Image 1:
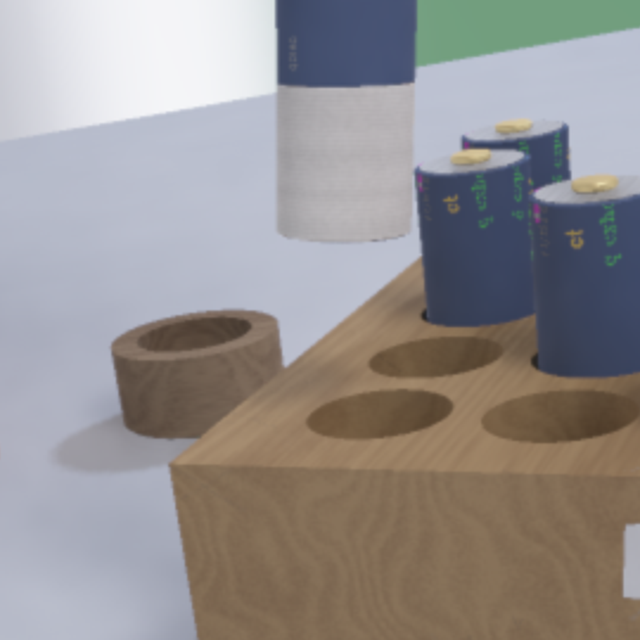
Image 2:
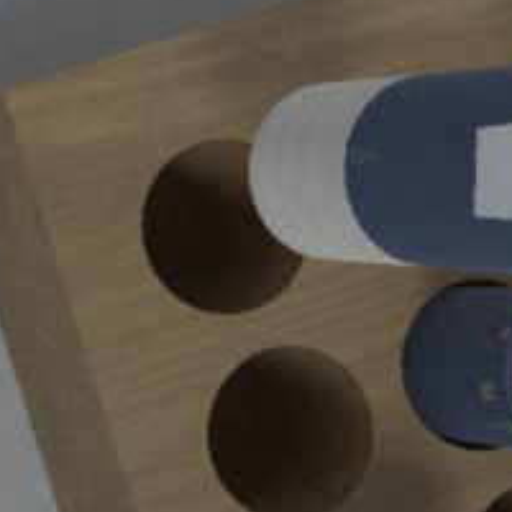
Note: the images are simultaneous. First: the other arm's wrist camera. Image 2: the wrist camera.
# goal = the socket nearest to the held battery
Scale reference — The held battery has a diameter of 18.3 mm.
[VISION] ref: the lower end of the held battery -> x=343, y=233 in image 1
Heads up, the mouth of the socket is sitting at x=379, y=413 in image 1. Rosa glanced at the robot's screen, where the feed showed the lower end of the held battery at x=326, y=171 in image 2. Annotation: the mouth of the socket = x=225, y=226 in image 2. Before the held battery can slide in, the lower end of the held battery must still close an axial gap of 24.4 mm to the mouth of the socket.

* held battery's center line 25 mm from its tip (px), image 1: x=345, y=39
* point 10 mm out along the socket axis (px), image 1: x=371, y=344
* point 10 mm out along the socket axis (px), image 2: x=255, y=223
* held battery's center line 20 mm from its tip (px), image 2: x=430, y=170
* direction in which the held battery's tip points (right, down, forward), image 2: [-0.32, 0.00, 0.95]
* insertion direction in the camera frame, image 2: [-0.20, 0.06, 0.98]
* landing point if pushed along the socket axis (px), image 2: x=246, y=184
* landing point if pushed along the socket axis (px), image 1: x=362, y=403
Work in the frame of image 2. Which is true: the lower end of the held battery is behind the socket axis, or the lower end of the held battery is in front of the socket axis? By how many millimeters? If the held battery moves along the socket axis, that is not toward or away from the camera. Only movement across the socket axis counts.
behind, 3.2 mm
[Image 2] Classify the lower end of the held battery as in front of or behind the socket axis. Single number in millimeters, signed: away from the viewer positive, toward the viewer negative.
3.2
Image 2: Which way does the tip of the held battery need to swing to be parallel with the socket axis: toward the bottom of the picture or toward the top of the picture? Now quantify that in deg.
down, 4°
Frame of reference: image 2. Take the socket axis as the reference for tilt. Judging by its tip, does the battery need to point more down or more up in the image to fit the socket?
down
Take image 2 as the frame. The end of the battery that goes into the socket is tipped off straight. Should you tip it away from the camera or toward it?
away
